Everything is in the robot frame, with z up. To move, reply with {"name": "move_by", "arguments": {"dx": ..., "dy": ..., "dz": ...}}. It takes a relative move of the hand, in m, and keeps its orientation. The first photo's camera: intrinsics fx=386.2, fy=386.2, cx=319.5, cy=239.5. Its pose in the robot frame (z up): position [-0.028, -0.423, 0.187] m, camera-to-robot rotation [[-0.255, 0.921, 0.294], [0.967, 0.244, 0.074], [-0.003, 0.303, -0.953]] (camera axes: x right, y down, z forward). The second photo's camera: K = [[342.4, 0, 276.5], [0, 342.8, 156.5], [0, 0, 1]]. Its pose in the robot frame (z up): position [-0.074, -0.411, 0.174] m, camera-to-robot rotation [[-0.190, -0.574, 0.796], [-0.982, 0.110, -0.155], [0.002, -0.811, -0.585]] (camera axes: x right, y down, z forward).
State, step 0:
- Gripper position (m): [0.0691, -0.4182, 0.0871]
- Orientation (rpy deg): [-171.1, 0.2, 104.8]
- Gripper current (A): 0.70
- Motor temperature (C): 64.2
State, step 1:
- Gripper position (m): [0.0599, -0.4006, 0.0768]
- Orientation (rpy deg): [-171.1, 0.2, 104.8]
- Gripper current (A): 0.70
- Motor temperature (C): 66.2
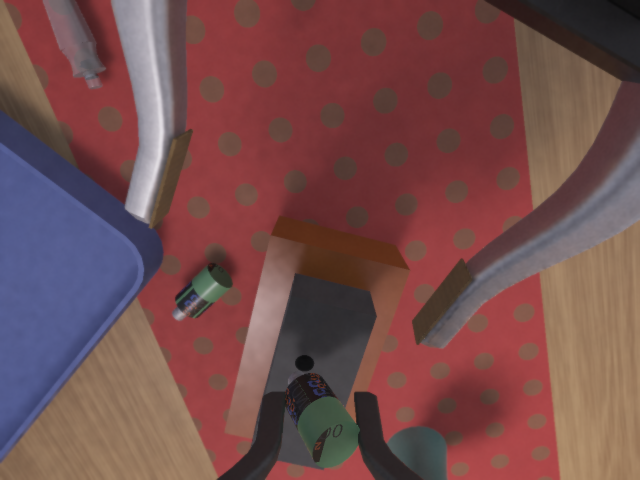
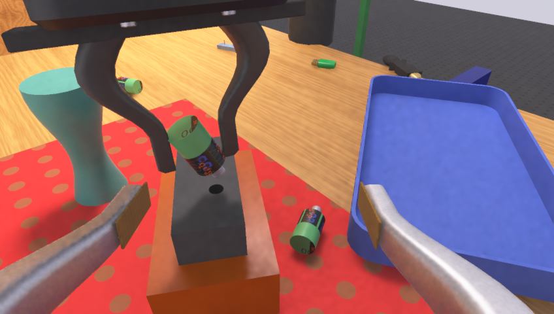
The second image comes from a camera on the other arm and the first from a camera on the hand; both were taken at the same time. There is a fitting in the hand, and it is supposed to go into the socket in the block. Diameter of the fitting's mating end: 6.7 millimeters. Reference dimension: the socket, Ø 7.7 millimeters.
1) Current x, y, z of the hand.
[0.0599, -0.4006, 0.0768]
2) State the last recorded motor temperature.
66.2 C
